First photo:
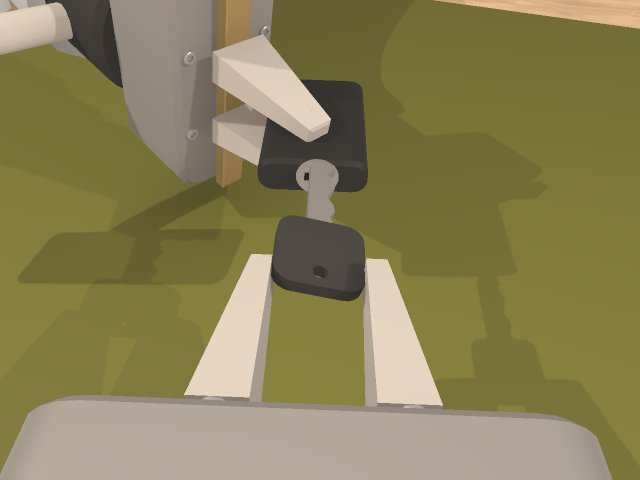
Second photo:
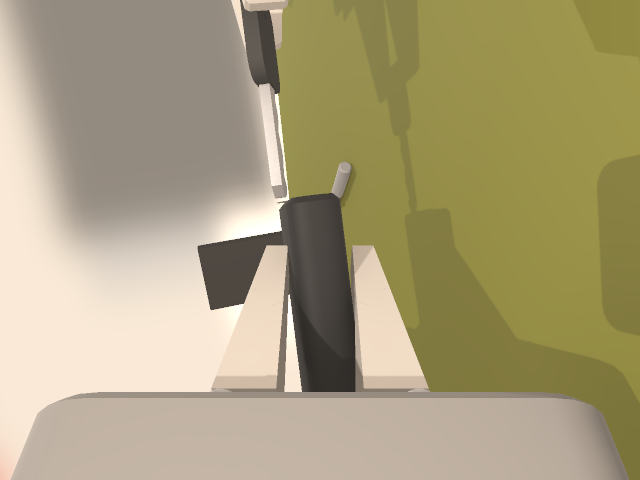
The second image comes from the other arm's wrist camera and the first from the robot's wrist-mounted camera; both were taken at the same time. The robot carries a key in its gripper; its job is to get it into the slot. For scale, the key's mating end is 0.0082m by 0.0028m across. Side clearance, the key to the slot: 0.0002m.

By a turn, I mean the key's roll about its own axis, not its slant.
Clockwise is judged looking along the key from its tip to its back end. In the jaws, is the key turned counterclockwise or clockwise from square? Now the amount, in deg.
counterclockwise, 13°

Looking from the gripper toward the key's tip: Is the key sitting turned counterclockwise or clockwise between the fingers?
clockwise

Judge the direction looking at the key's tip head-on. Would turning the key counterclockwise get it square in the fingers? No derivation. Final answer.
no

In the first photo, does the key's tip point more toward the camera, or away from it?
away

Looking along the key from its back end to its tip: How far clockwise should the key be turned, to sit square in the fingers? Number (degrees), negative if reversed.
-13
